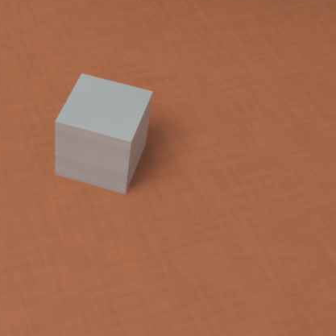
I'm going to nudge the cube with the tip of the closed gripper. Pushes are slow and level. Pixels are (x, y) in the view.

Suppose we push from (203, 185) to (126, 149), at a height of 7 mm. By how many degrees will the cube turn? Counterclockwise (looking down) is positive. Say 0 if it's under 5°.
7
